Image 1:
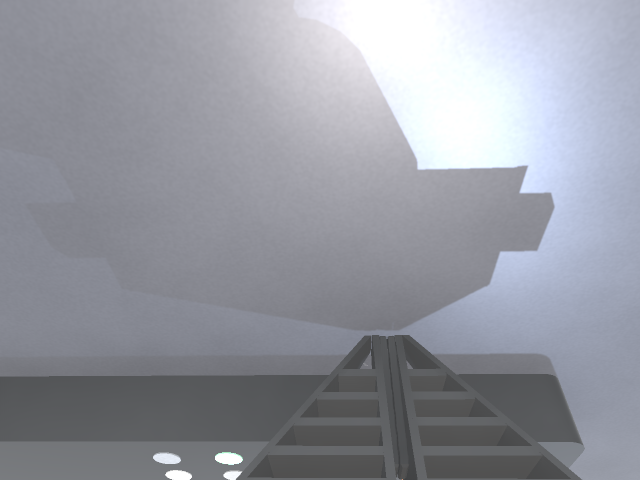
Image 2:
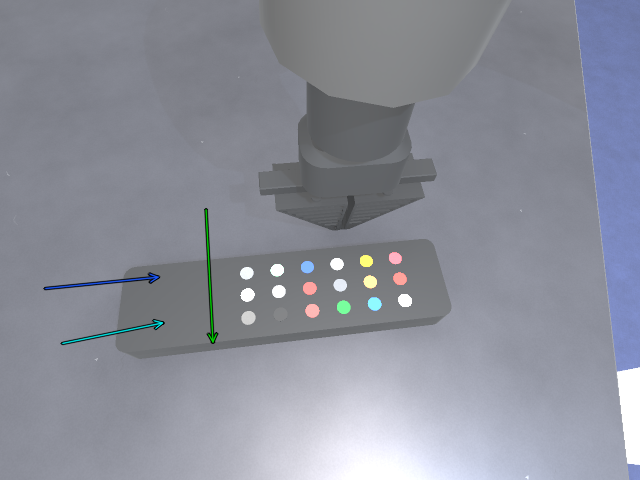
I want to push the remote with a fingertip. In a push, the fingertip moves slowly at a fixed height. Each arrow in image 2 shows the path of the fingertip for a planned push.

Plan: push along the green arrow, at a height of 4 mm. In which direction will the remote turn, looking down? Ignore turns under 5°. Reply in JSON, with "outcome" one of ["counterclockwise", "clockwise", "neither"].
{"outcome": "counterclockwise"}
